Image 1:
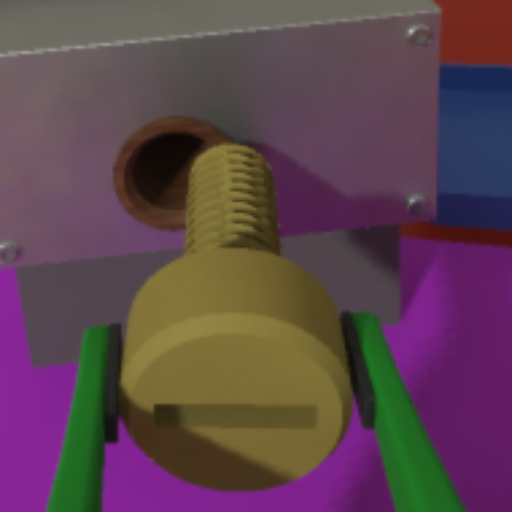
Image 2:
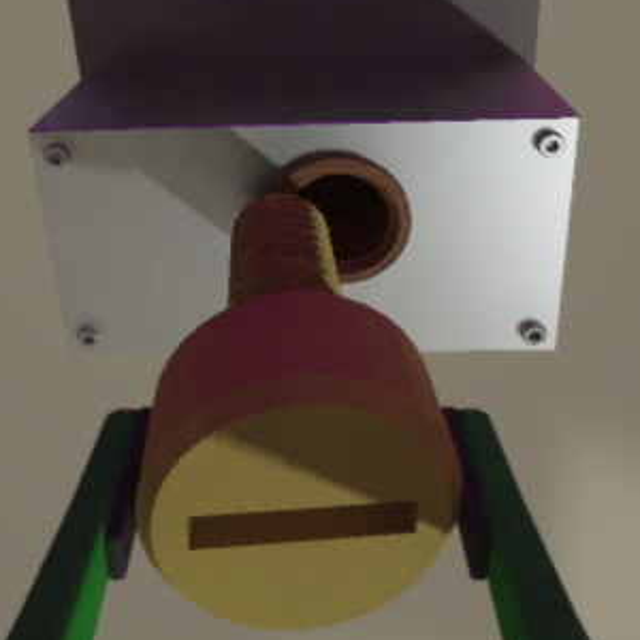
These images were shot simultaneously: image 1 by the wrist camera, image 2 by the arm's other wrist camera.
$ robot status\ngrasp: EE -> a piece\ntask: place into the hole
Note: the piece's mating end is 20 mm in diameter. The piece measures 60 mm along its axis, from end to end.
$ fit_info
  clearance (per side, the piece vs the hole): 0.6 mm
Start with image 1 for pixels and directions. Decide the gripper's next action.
Tilt the piece's tail end 7 degrees right, pivoting on its tip. Shift the piece 12 mm left. Then guide it straight in.
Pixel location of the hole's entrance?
[177, 177]
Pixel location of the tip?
[231, 178]
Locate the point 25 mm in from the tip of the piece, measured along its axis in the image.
[232, 257]
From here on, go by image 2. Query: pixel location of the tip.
[279, 234]
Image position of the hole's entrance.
[338, 223]
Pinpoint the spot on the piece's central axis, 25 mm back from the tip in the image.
[286, 317]
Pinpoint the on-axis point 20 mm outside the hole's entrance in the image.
[341, 287]
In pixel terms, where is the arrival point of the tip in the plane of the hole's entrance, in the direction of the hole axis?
[279, 226]
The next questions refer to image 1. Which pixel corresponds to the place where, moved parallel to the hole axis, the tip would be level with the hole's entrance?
[229, 170]
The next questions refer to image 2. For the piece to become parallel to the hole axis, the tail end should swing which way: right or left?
Left
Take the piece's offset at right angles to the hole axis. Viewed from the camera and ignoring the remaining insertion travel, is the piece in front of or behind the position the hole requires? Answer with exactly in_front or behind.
behind
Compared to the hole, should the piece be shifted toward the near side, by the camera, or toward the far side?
Toward the near side, 1 mm.
